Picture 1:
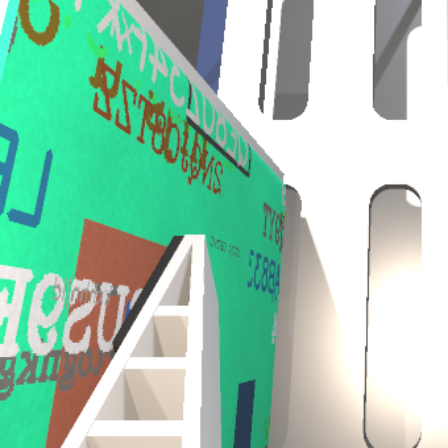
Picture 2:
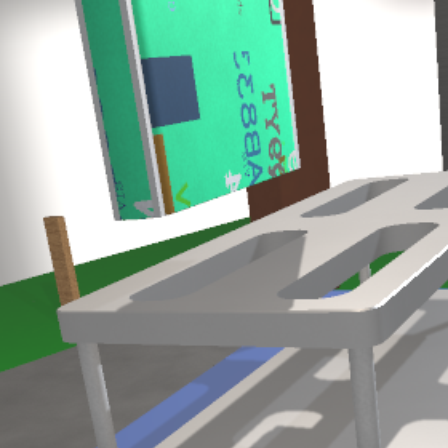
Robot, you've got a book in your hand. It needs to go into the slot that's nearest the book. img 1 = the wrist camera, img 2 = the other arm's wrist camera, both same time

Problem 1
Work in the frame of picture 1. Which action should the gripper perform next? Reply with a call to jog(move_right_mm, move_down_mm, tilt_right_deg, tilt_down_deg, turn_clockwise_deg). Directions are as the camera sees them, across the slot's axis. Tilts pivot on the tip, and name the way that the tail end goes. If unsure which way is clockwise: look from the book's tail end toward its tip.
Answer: jog(0.0, -0.4, 0, 0, 0)
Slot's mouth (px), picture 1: [267, 311]
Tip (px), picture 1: [251, 310]
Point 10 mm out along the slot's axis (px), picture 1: [259, 310]
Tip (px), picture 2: [218, 191]
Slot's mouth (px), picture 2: [228, 260]
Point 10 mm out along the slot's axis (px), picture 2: [223, 224]
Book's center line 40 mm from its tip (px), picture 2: [196, 32]
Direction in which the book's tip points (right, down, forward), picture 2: [0.15, 0.94, 0.32]
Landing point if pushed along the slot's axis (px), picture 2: [227, 261]
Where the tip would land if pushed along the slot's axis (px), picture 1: [267, 312]
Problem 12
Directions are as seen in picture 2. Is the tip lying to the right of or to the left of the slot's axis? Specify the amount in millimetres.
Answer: 0 mm
